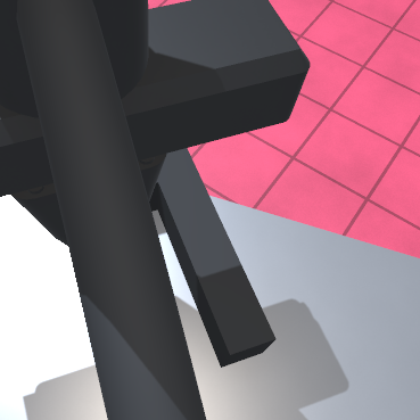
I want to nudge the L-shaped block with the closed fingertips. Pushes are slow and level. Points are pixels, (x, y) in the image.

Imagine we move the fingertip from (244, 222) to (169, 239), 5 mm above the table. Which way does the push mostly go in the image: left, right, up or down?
left

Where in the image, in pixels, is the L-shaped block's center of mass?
(173, 230)

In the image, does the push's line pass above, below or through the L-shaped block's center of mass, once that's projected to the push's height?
Through it

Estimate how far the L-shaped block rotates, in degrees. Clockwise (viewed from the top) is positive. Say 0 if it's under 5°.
0
